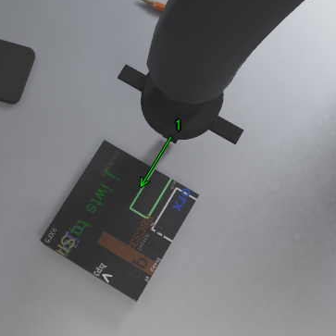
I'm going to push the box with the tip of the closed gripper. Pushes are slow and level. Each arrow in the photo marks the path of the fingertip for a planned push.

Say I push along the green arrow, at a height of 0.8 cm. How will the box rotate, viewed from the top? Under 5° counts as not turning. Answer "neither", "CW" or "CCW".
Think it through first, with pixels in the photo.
The push goes from (171, 136) to (141, 186).
In the photo, it goes mostly down.
The center of mass is at (120, 219).
The push's line passes through the center of mass.
Pushing down, through the center of mass, slides it with almost no turn.
Answer: neither
